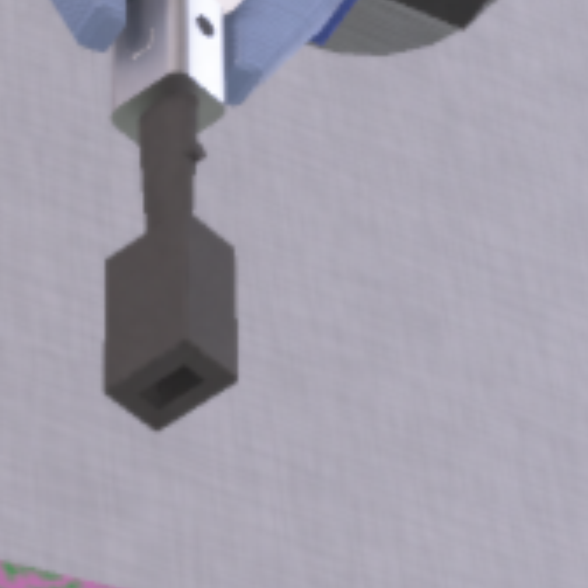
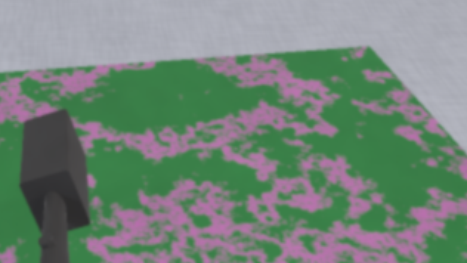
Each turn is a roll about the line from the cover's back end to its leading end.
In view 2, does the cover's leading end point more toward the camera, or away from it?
Away
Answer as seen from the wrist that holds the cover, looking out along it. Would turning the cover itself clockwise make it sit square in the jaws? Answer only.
Yes
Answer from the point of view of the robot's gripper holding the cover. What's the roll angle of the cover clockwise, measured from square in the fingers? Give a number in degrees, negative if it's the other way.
-19.6
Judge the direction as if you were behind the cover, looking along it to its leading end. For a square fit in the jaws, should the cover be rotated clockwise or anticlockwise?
Clockwise
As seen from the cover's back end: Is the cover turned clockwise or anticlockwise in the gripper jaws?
Anticlockwise
